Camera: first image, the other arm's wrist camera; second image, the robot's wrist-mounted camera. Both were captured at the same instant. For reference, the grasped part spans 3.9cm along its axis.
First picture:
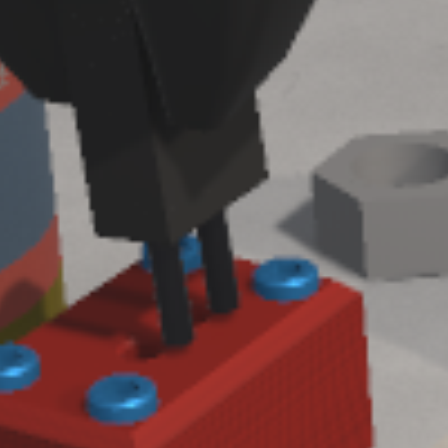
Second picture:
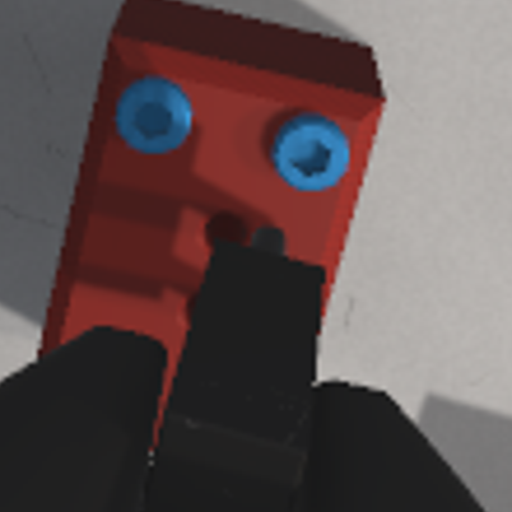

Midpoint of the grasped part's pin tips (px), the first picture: [202, 323]
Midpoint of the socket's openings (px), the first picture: [164, 332]
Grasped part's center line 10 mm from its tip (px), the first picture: [186, 229]
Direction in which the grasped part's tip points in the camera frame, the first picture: [0.16, 0.96, 0.24]
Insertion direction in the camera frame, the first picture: [0.10, 0.95, 0.28]
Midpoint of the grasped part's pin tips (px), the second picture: [258, 281]
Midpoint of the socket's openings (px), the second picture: [214, 275]
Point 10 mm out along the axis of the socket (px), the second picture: [209, 327]
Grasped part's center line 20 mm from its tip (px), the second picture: [235, 394]
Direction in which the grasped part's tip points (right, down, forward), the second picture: [0.14, -0.22, 0.97]
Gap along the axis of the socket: 1.3 mm
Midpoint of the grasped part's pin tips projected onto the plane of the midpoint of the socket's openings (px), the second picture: [259, 275]
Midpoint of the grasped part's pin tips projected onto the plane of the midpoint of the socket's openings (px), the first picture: [203, 335]
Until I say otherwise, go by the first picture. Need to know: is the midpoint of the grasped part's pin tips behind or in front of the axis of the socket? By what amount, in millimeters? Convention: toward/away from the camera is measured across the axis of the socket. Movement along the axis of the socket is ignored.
In front, 1.5 mm
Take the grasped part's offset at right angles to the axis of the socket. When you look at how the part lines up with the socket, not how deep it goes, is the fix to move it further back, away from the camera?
Yes
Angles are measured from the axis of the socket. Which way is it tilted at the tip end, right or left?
right
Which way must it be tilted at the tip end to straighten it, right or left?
left
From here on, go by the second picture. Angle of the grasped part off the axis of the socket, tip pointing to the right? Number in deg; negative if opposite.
+4
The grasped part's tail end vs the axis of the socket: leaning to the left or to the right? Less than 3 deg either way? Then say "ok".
Left
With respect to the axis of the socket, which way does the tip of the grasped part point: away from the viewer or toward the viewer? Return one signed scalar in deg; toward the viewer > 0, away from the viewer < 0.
-1
